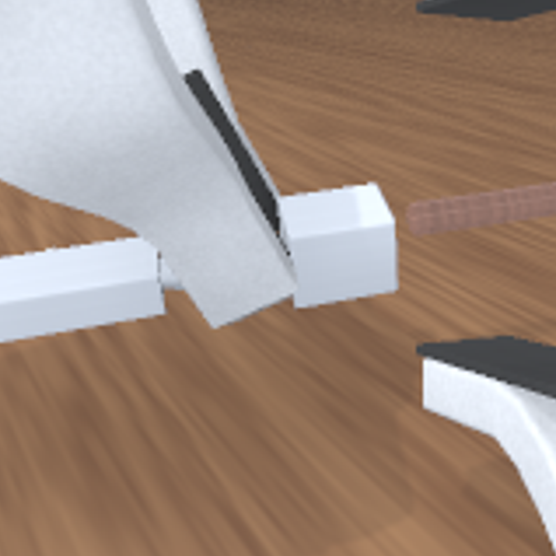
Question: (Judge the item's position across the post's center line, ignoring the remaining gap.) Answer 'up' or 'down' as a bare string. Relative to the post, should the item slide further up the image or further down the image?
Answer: up
